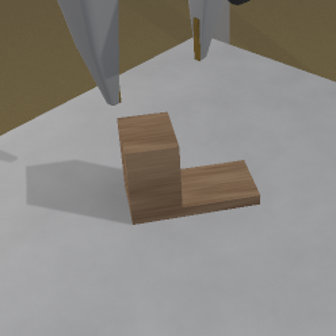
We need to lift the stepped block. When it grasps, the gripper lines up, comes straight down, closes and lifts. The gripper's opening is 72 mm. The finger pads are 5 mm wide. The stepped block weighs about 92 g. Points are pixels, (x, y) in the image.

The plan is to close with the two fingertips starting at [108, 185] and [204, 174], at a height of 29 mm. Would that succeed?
Yes
